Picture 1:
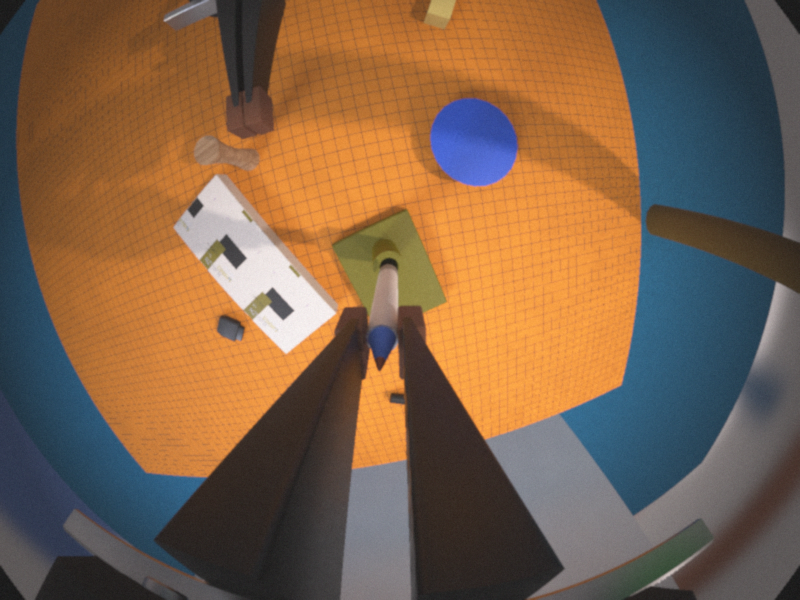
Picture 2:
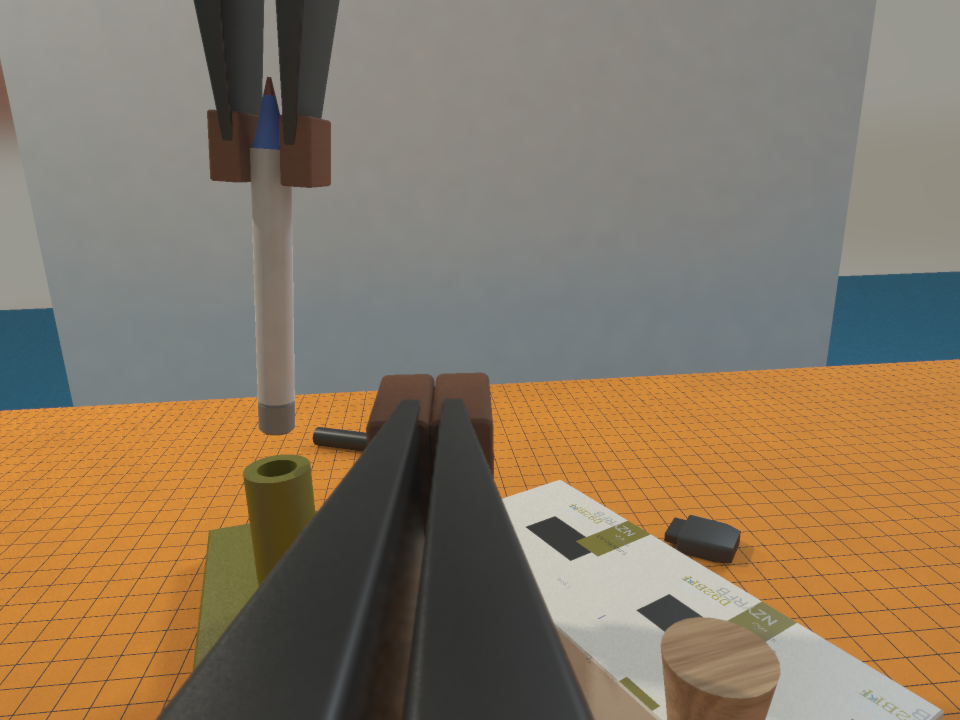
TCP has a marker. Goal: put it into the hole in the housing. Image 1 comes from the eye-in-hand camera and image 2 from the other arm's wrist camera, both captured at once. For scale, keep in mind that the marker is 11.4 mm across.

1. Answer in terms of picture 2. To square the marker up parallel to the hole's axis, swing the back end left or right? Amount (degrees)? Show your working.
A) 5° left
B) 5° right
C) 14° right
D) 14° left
Leading end at x=277, y=429
50 mm back along its center line: x=273, y=278
If it were straight, that would be at x=259, y=277
The difference has a component of 14.1 px right
At about 3.43 px/mm, that's 14.1 / 3.43 = 4.1 mm
Its back end leans asin(4.1 / 50) = 5° that way, so its leading end points left
So: A

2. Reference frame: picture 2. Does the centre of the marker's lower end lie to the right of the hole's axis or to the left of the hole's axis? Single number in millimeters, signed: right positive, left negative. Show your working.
Leading end at x=277, y=429, hole at x=277, y=468
Gap along the axis ≈ 13.6 mm
Pushed straight in, it lands at x=281, y=467
Its miss has a component of 4.5 px right
Scale that way ≈ 3.16 px/mm
Offset = 4.5 / 3.16 = 1.4 mm
So: 1.4

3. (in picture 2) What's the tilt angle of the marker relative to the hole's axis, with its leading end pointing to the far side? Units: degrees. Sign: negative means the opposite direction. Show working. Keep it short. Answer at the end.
Leading end at x=277, y=429
50 mm back along its center line: x=273, y=278
If it were straight, that would be at x=259, y=277
The difference has a component of 0.9 px to the near side
At about 0.49 px/mm, that's 0.9 / 0.49 = 1.8 mm
Its back end leans asin(1.8 / 50) = 2° that way, so its leading end points to the far side
So: 2
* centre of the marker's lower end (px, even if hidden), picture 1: x=388, y=273
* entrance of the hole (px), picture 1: x=389, y=267
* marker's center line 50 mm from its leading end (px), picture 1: x=385, y=301
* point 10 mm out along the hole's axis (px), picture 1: x=390, y=270
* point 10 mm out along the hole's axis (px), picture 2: x=273, y=440
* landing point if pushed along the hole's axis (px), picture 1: x=387, y=267

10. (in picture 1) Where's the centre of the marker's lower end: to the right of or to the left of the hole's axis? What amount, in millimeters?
left, 1.4 mm
